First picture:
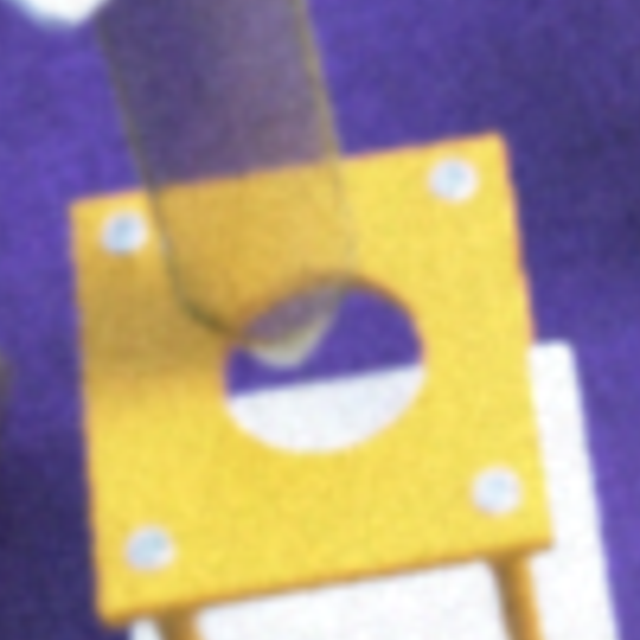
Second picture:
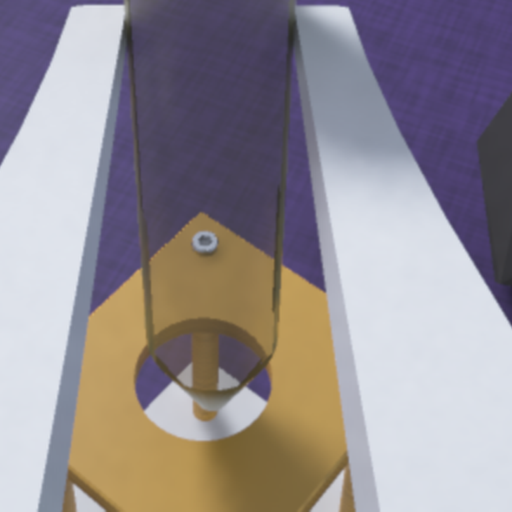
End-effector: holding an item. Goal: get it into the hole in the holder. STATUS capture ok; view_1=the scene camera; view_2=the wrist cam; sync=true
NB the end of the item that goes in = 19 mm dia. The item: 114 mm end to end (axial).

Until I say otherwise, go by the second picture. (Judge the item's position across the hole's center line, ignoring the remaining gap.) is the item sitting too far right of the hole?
yes
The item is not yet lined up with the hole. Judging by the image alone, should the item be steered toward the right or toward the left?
Toward the left
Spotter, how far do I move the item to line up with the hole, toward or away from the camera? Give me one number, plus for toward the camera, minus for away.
-3.6 mm
